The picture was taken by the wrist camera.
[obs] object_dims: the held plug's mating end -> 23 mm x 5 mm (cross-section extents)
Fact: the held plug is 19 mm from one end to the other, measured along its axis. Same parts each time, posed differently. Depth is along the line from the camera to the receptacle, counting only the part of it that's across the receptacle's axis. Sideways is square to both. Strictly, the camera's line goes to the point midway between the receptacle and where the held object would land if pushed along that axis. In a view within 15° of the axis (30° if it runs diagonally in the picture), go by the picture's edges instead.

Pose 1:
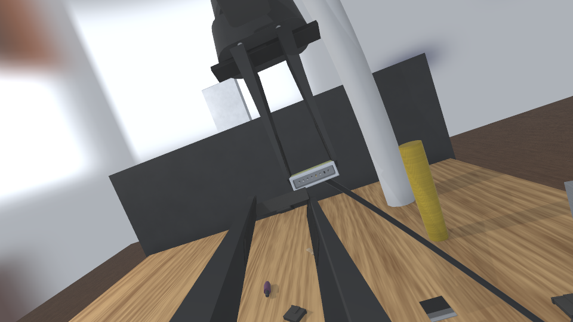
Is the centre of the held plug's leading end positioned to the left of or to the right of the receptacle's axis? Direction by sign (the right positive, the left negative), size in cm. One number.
-1.31

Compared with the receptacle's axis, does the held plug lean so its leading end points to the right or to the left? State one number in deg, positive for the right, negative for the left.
6

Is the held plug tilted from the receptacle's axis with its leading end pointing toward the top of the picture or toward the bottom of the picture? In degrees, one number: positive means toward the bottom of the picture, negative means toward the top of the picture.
15

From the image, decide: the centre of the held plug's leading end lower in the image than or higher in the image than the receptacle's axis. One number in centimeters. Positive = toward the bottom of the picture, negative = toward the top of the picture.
1.35

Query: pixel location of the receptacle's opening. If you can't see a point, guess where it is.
[314, 177]

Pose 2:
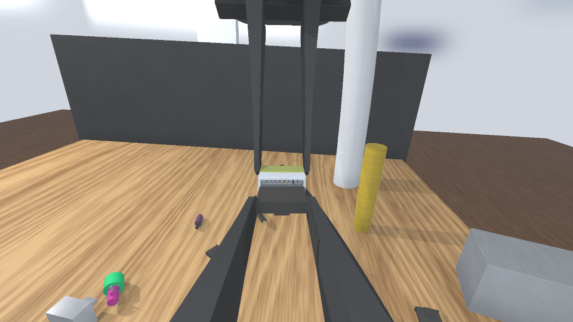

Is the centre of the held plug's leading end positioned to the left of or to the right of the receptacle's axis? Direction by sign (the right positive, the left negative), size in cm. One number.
0.00

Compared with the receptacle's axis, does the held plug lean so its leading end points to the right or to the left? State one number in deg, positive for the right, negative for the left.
0

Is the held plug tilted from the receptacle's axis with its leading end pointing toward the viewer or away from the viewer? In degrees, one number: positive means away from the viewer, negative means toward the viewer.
0

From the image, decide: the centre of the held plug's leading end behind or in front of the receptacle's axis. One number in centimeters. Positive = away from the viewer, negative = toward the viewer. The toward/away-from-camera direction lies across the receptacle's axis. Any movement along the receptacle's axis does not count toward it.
0.00

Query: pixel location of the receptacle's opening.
[282, 184]

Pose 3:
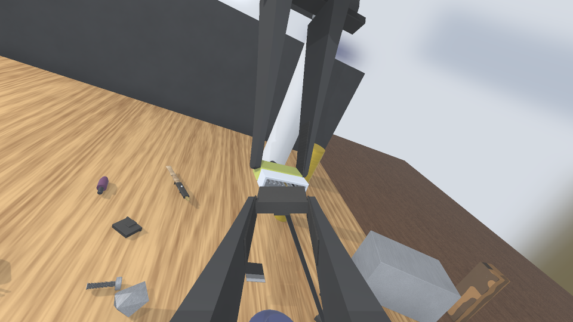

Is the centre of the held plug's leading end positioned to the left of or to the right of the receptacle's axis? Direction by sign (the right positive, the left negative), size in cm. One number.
-0.25

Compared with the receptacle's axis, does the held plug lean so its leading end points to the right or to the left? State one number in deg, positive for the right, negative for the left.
11

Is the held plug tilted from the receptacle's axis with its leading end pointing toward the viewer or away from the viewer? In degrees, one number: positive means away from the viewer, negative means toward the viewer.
15

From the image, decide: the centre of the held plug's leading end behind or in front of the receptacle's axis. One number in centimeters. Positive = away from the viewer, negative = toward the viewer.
-0.20

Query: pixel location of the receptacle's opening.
[285, 187]

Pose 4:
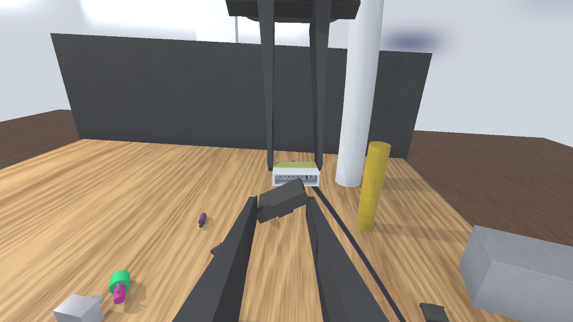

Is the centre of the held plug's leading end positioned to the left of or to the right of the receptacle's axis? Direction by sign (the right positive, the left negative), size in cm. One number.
-0.81

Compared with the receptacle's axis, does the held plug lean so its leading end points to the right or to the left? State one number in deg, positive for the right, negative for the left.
-1

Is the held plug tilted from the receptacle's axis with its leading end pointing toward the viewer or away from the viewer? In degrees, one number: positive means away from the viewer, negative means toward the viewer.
-2

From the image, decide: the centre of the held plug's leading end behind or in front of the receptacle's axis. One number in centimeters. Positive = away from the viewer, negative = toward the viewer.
0.10

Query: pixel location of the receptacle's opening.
[296, 179]

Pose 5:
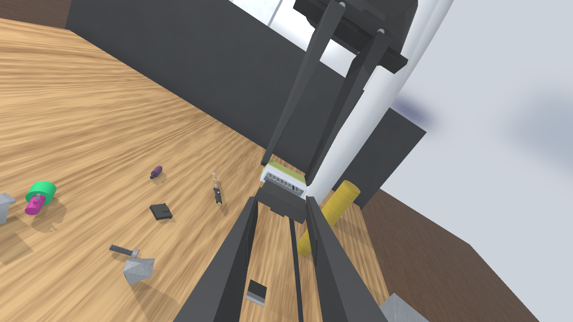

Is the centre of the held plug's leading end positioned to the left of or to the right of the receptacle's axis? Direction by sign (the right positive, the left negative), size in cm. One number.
0.00

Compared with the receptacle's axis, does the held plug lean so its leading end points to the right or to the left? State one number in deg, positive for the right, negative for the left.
4

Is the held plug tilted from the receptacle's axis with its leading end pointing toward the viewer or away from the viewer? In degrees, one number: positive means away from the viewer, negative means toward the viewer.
7

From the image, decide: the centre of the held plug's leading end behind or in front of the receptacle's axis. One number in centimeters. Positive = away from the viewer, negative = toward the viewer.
0.00

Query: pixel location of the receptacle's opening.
[283, 185]

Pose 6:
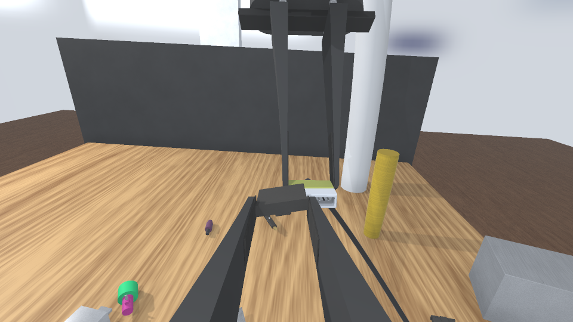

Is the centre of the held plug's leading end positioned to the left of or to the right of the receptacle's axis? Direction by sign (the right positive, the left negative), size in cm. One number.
-1.53

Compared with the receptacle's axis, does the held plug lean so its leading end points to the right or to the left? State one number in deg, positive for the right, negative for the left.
0

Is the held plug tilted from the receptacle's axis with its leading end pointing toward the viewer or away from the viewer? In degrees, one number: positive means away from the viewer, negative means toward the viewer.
0

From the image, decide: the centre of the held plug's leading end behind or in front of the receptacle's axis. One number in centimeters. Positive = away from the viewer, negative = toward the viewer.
-1.04

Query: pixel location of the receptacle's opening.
[313, 201]

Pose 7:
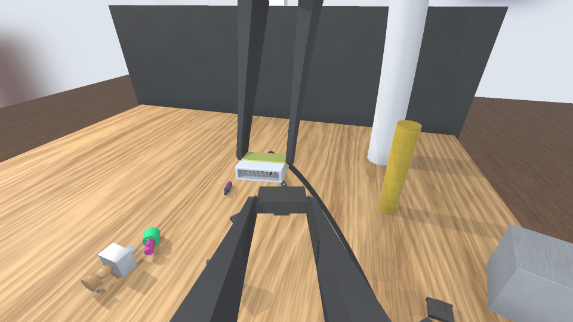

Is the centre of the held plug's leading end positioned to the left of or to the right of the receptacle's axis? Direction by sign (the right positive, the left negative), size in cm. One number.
1.49

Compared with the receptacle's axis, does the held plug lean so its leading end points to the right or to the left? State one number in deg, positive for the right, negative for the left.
-7

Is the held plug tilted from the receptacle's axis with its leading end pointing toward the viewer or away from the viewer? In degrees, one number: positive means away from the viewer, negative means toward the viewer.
12

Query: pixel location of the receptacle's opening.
[258, 175]

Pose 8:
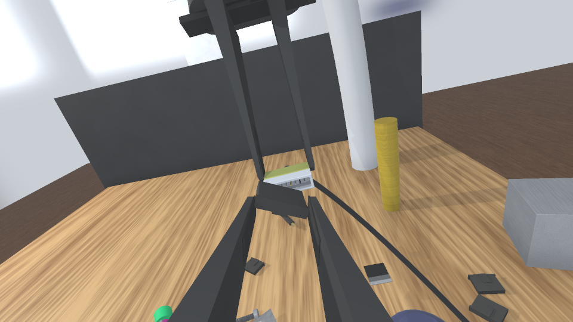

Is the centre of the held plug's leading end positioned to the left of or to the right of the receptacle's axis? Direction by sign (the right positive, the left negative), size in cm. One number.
-0.48

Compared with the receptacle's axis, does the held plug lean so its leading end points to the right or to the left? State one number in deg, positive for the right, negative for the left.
-4

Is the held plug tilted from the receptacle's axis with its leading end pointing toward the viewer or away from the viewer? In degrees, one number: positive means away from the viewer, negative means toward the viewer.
-2

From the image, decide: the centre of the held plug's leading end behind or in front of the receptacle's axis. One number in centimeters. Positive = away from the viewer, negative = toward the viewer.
0.09

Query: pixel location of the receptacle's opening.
[288, 186]
